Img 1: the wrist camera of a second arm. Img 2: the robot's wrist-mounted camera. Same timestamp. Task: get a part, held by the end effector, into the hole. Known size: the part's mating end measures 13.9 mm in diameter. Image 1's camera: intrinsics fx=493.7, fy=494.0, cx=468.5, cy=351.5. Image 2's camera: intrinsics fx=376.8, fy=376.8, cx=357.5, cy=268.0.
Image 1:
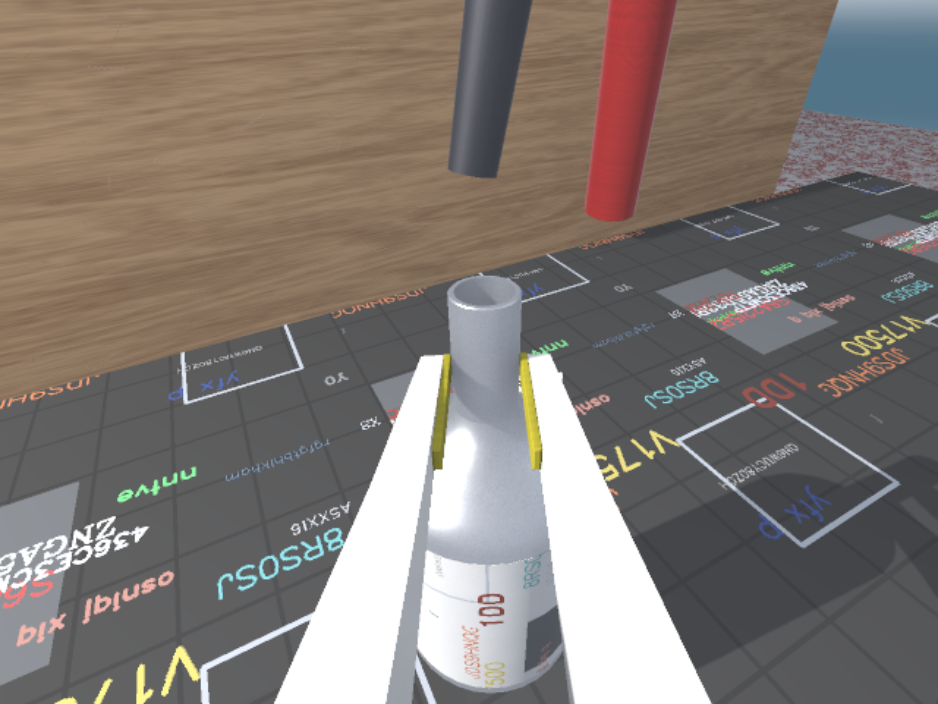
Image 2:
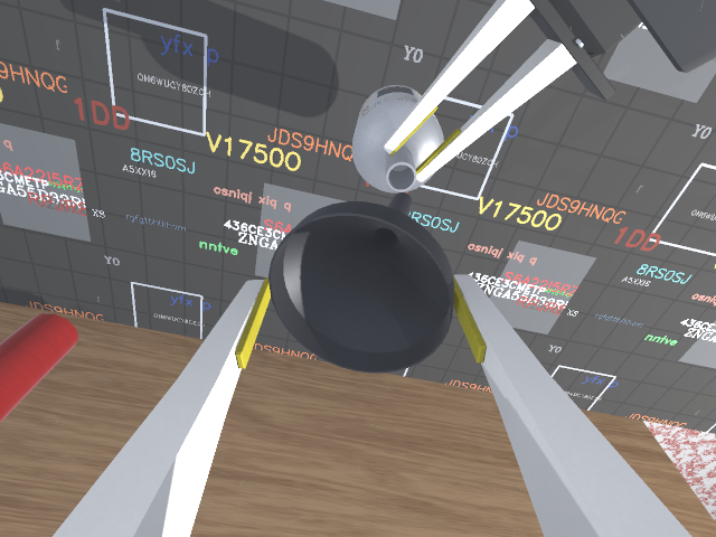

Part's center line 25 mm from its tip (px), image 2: x=394, y=219
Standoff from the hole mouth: 28 mm

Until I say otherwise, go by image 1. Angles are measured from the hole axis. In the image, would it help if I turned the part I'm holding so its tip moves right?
Yes

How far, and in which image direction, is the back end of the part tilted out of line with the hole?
11° to the right
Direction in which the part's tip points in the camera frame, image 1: [-0.15, 0.87, 0.47]
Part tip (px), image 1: x=472, y=172
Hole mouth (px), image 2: x=401, y=177

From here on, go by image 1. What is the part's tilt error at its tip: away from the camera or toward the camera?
The tip is off by 6° toward the camera.

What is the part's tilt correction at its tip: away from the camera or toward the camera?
The tip needs 6° away from the camera.
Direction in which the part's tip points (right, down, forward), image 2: [0.25, -0.48, 0.84]
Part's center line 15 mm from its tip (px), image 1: x=483, y=97
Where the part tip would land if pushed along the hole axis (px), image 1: x=475, y=284
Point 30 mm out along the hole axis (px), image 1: x=482, y=164
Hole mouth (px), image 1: x=484, y=290

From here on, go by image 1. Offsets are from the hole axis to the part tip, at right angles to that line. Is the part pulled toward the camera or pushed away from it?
pushed
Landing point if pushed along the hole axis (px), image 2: x=399, y=184
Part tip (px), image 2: x=402, y=202

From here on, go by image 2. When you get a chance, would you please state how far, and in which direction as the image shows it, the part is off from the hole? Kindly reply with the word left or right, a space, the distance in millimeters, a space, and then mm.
left 1 mm

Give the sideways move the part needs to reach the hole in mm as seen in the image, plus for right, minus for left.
+1 mm
